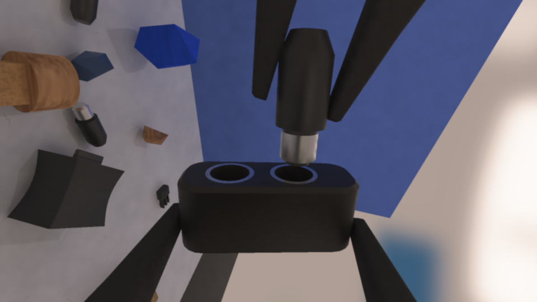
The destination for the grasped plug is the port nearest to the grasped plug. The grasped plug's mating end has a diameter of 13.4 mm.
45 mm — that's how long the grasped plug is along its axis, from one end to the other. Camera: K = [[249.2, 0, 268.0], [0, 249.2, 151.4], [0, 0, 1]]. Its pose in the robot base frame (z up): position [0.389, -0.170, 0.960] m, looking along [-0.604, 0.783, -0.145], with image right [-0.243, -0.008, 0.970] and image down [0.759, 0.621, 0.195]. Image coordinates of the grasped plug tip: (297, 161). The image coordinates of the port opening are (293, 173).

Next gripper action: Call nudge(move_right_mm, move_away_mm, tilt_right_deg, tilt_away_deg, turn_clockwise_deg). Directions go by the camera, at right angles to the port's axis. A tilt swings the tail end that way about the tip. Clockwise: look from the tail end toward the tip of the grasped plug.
nudge(-0.9, -4.2, 0, 0, 0)
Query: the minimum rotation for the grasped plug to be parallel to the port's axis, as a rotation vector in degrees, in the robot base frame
[0, 0, 0]
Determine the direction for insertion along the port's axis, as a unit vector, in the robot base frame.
[0.52, 0.85, 0.09]
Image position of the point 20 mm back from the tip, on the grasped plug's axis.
(301, 108)
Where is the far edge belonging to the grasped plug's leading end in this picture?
(297, 157)
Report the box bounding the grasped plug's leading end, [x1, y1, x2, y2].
[284, 157, 309, 166]
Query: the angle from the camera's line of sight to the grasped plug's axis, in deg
68.6
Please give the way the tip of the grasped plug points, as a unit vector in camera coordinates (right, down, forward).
[-0.04, 0.94, 0.33]
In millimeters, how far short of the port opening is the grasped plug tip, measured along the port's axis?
3 mm
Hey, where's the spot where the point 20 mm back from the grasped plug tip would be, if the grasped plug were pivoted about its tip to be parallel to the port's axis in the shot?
(301, 108)
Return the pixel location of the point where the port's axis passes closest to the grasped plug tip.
(294, 165)
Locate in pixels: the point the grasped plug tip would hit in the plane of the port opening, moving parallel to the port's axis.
(296, 168)
